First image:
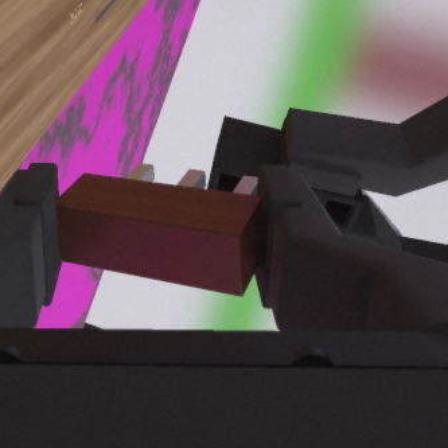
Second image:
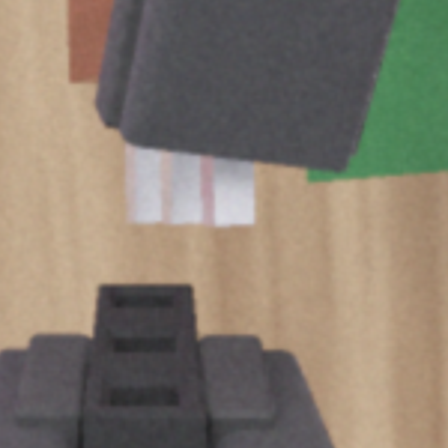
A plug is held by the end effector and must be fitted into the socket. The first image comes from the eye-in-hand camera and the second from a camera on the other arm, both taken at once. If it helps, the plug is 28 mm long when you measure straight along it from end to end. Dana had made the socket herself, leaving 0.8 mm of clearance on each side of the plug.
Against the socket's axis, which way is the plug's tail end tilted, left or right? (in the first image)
left
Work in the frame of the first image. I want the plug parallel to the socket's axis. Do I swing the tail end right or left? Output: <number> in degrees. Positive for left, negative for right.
-14
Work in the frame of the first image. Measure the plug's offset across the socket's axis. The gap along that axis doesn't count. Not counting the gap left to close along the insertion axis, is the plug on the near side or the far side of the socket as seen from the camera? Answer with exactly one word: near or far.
near
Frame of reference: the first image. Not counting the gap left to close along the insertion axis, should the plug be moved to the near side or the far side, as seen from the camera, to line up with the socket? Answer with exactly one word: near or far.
far
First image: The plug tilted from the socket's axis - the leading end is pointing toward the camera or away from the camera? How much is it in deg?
0 degrees
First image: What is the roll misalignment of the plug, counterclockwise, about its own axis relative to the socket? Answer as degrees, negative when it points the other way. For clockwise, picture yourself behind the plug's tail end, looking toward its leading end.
17
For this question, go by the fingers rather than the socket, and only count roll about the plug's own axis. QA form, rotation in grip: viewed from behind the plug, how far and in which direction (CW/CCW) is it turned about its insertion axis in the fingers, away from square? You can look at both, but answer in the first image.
7° CCW
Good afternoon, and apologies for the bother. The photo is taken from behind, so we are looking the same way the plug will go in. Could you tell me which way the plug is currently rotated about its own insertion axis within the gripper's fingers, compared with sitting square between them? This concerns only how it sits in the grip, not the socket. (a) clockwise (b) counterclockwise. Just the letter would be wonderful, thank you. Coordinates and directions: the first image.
b
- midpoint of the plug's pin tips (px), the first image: (197, 177)
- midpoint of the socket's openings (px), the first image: (282, 200)
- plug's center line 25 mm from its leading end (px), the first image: (148, 241)
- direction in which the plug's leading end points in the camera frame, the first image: [0.41, -0.48, 0.77]
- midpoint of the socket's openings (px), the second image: (145, 339)
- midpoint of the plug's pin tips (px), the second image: (184, 222)
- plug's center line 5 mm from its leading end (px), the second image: (183, 169)
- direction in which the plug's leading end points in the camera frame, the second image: [0.02, 0.99, 0.11]
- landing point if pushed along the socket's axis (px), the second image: (183, 273)
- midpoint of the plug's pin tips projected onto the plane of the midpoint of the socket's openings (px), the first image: (200, 165)
